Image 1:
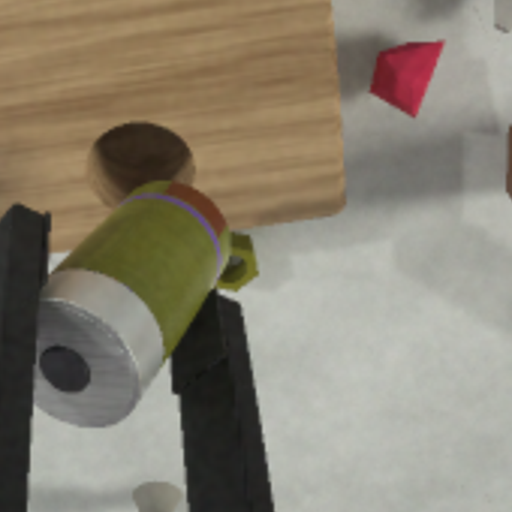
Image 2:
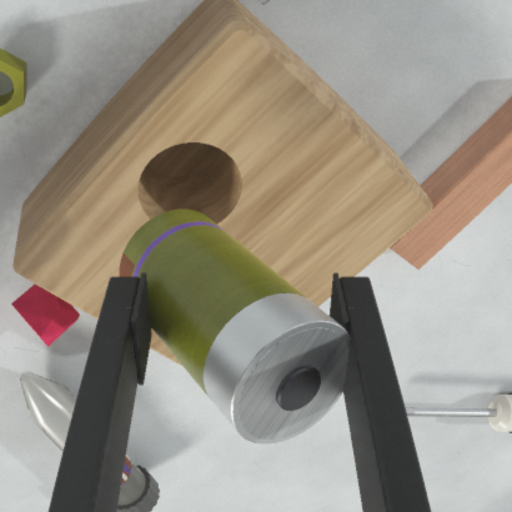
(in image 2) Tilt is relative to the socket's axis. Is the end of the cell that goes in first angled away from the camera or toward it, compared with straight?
away

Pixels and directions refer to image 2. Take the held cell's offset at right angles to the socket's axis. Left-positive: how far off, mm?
7.5 mm

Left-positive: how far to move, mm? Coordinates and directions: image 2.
-7.5 mm

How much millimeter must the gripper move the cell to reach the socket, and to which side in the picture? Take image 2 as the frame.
7.5 mm to the right

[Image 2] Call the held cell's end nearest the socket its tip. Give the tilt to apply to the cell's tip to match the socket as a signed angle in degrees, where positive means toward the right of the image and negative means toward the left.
+21°

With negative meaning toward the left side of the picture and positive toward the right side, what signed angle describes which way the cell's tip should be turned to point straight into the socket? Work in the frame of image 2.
+21°

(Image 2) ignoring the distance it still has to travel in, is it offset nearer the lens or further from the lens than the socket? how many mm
further from the lens, 2.8 mm
